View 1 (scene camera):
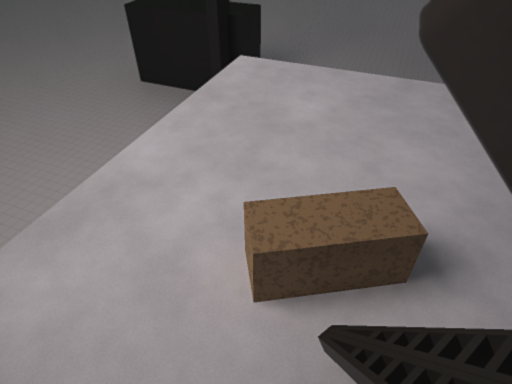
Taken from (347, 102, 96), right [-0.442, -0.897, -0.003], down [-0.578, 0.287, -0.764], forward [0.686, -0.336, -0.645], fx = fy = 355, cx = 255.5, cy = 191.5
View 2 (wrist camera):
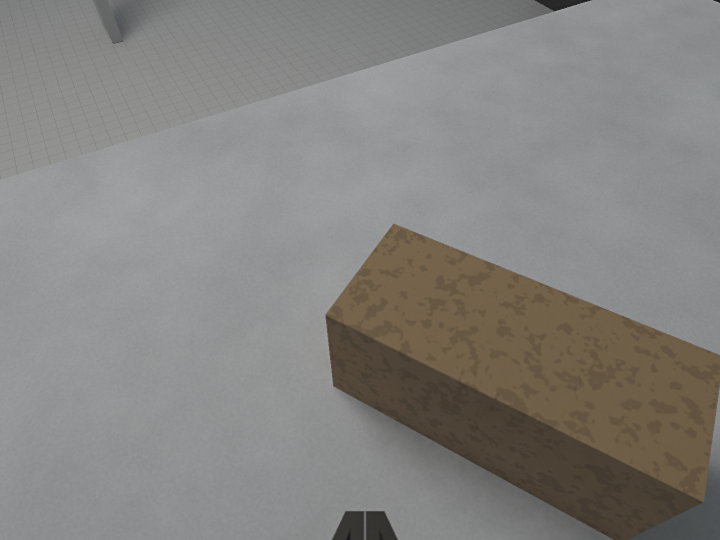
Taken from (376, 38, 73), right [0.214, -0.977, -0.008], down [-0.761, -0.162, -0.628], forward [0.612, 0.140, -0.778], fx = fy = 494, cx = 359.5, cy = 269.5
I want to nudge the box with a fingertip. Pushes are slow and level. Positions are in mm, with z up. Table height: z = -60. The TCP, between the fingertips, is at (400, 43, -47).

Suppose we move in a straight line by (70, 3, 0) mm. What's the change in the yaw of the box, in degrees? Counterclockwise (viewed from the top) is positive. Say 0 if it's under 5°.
-41

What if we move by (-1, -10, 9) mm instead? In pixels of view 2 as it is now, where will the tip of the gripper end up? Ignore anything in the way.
(413, 533)

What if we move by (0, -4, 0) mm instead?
(381, 529)

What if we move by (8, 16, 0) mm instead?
(305, 471)
